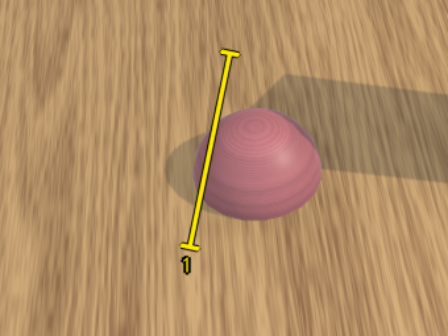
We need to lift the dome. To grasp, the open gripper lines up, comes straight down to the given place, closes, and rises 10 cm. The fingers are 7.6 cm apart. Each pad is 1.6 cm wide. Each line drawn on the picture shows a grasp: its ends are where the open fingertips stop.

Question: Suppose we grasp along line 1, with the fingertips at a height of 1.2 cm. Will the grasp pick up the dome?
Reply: No.
